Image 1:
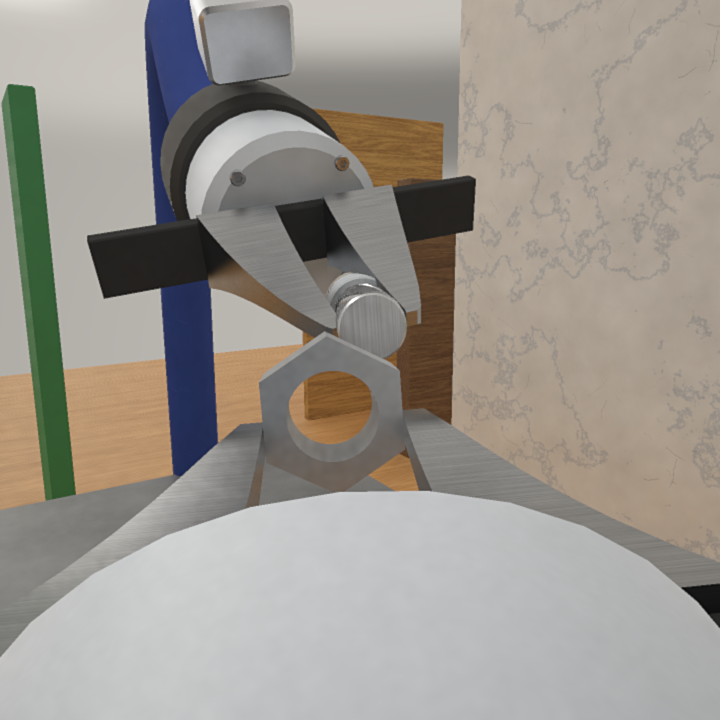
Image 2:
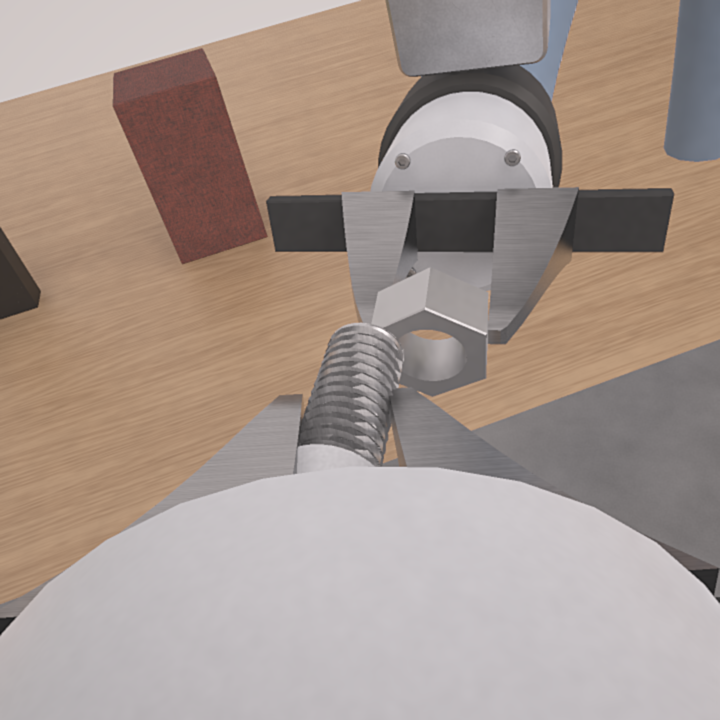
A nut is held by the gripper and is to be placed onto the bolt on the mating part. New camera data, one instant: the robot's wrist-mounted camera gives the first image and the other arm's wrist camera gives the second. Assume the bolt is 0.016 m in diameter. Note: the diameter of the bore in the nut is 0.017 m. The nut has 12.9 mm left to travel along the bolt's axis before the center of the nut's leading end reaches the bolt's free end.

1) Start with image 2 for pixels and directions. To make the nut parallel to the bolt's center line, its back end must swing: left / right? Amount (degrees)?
right, 2 degrees
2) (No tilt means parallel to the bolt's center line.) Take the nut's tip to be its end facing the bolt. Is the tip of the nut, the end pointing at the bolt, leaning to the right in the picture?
Yes
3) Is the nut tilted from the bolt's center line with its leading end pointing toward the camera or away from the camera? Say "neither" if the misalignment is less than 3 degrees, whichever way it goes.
away
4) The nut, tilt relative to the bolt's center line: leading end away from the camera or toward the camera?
away
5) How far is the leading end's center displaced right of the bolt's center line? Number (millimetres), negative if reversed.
13.4
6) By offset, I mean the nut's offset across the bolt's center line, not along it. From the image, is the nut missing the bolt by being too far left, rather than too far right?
No
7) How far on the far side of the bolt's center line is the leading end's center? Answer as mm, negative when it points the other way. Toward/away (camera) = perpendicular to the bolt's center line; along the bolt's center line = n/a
10.2
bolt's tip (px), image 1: [372, 327]
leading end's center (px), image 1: [330, 403]
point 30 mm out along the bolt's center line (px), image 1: [387, 350]
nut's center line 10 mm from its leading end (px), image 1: [332, 412]
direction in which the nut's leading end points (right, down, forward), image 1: [-0.08, -0.11, 0.99]
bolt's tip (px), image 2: [366, 350]
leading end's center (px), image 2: [428, 356]
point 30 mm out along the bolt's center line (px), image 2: [389, 265]
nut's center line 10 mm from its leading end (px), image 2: [432, 325]
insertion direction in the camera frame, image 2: [-0.19, 0.68, -0.71]
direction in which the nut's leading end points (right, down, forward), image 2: [-0.16, 0.73, -0.66]
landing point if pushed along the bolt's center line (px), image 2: [422, 397]
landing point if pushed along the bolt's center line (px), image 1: [329, 388]
